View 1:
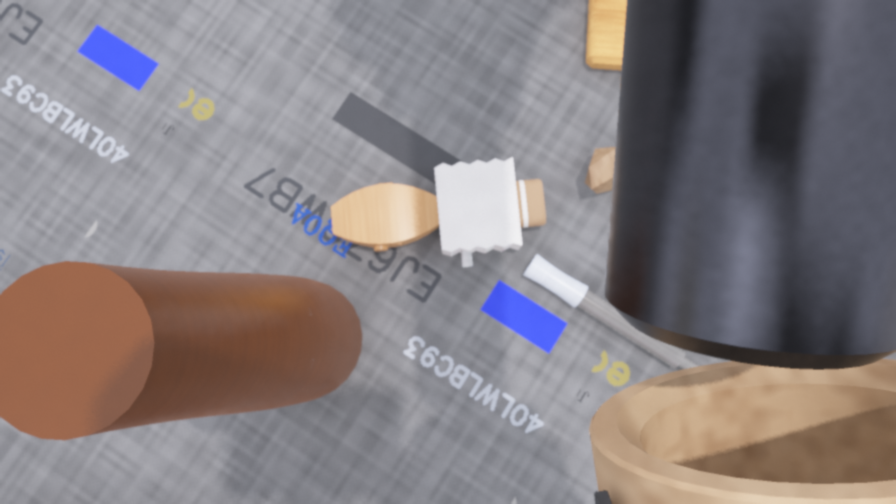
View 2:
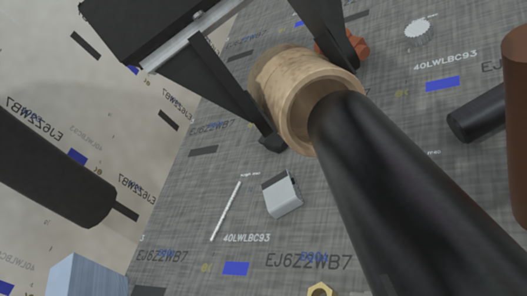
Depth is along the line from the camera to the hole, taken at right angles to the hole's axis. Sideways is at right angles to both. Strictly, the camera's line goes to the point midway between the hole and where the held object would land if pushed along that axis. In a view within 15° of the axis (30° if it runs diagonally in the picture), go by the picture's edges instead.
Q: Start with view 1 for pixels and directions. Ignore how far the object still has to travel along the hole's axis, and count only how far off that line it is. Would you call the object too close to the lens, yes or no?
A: No
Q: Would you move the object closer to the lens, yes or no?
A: Yes
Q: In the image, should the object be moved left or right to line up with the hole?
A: Right
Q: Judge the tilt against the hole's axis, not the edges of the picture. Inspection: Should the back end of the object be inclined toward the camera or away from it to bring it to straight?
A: The back end should be inclined 4° away from the camera.
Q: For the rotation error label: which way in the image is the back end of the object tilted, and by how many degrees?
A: Right, 13°
